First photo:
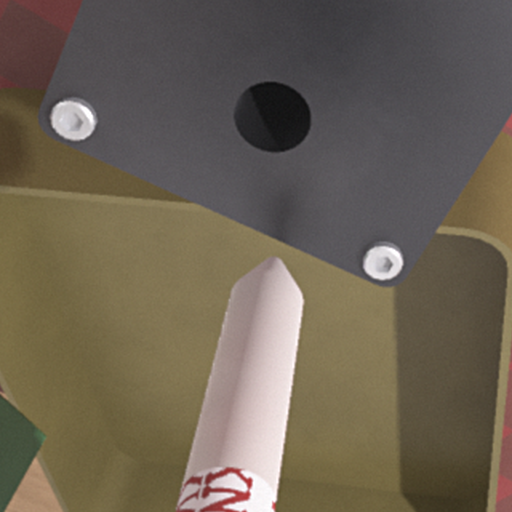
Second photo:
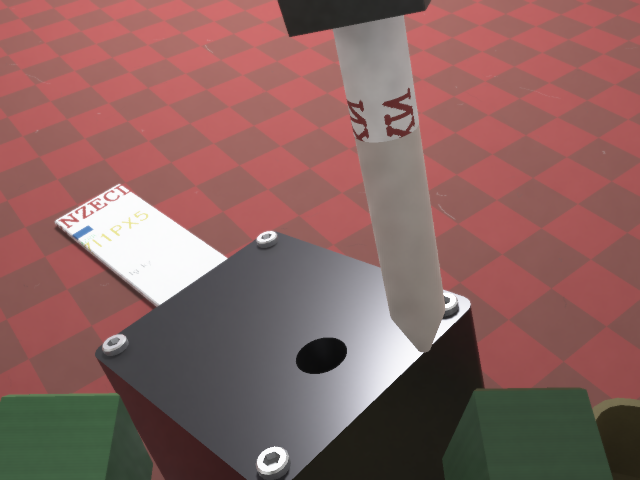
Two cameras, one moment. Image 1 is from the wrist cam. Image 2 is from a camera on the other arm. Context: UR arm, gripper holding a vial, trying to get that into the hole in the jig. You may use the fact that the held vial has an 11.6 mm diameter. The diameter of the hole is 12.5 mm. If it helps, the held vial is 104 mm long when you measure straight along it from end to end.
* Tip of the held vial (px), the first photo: (273, 263)
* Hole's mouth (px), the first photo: (272, 117)
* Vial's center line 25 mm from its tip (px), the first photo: (255, 359)
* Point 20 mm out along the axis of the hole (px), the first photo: (254, 174)
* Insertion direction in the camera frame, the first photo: [-0.01, -0.47, 0.88]
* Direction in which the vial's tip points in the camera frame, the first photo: [-0.02, -0.50, 0.87]
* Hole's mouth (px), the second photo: (321, 355)
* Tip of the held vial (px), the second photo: (424, 348)
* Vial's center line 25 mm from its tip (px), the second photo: (407, 252)
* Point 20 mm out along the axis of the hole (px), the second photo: (299, 287)
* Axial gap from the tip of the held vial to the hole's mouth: 4 mm
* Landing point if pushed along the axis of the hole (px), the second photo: (426, 360)
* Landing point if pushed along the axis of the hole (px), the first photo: (276, 252)
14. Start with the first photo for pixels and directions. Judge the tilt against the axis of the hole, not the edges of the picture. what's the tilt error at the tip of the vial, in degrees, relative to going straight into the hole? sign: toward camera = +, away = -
+2°
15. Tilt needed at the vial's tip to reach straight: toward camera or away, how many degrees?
Away, 2°
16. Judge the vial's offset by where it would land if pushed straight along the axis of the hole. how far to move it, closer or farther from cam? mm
closer, 25 mm
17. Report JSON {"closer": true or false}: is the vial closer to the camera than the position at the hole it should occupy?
{"closer": false}
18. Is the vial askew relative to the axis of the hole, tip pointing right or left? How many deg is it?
1° left
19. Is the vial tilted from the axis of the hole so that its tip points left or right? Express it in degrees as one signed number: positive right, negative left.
-1
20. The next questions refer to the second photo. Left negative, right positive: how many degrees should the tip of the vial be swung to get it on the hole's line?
2°
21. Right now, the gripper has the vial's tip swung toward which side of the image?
Left
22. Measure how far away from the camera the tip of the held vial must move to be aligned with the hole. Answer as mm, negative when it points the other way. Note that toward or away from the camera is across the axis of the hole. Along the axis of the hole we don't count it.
+11
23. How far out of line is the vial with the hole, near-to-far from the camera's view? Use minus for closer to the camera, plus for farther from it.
-11 mm
